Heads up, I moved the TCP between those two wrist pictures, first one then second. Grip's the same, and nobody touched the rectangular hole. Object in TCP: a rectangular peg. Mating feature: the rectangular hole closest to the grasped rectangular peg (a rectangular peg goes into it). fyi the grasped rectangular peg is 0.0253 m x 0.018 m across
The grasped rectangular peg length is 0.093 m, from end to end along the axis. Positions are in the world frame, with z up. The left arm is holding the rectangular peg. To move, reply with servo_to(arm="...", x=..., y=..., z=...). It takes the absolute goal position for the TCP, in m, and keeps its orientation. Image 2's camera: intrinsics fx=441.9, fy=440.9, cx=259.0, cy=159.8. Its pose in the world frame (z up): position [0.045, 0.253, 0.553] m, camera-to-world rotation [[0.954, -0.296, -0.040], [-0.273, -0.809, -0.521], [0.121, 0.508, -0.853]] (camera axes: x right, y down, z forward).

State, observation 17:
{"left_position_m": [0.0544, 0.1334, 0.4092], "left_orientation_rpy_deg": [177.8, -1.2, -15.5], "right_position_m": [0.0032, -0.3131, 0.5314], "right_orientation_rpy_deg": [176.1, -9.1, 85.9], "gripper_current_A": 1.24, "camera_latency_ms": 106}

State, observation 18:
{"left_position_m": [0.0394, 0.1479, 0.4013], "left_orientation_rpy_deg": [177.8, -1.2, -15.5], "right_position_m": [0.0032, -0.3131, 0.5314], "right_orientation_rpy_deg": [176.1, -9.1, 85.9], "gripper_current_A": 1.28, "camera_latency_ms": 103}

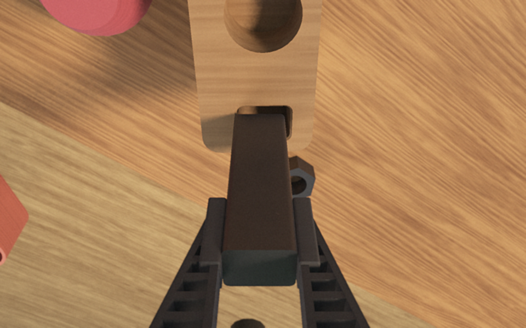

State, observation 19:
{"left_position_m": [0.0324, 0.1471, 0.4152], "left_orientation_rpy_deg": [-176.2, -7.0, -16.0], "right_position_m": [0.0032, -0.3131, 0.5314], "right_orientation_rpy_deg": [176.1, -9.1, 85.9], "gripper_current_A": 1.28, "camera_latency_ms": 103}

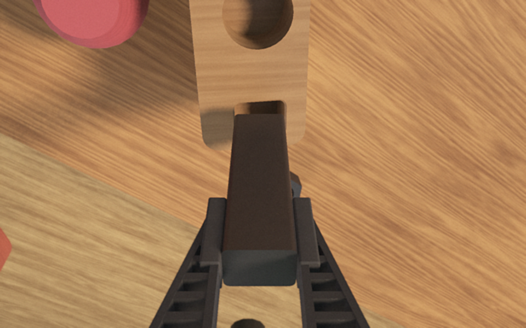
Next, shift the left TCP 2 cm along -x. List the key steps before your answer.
Now at [0.0324, 0.1471, 0.4152]
Move by [-0.0200, 0.0000, 0.0000]
x: 0.0324 - 0.0200 = 0.0124
y: 0.1471 + 0.0000 = 0.1471
z: 0.4152 + 0.0000 = 0.4152
Answer: servo_to(arm="left", x=0.0124, y=0.1471, z=0.4152)
